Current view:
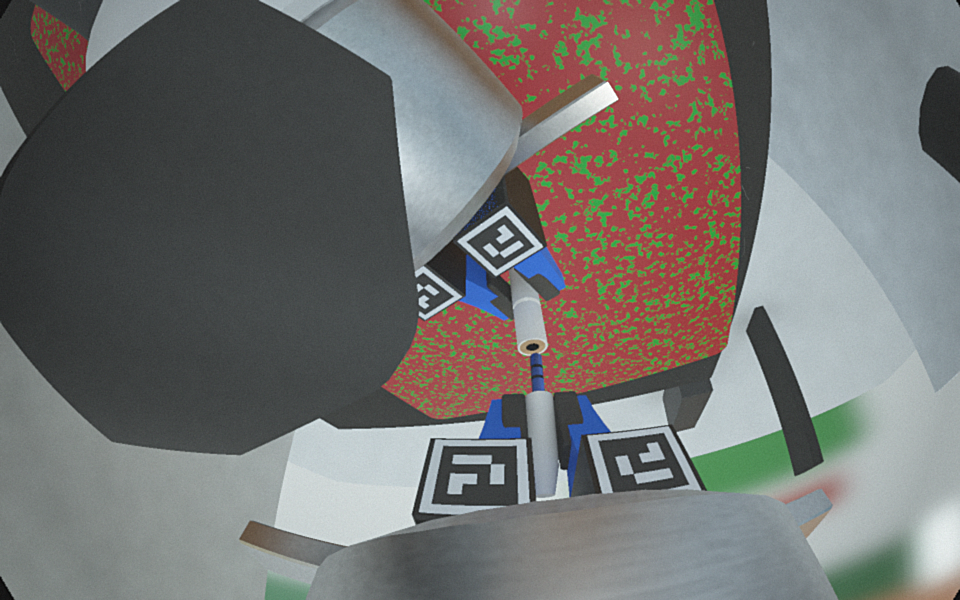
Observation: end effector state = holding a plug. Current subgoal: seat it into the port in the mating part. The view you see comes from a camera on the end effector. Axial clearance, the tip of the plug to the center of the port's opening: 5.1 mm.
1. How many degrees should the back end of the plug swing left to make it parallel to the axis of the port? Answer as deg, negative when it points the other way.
-2.8

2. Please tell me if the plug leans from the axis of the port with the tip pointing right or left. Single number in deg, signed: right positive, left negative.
2.8

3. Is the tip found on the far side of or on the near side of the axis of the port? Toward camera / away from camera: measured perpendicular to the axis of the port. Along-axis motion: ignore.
near side

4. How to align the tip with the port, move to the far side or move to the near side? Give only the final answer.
far side

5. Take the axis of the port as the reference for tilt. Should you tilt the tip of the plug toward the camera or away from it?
toward
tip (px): (535, 355)
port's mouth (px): (532, 347)
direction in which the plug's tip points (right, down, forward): [0.02, -0.71, 0.71]
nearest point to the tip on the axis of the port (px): (534, 361)
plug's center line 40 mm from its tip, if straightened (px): (553, 493)
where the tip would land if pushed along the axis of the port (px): (533, 340)
